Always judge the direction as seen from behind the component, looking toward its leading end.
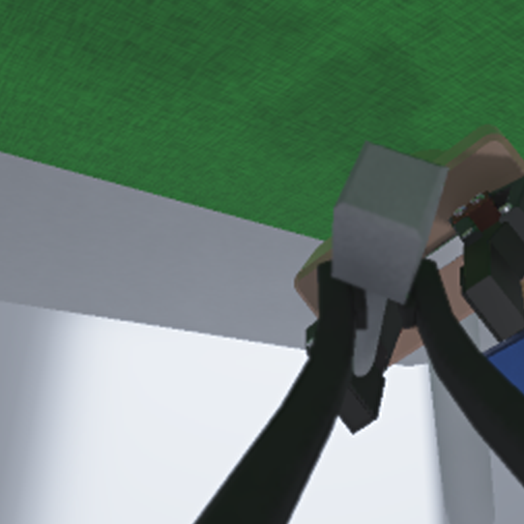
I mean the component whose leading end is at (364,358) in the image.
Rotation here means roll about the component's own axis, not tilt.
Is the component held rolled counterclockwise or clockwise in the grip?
Clockwise
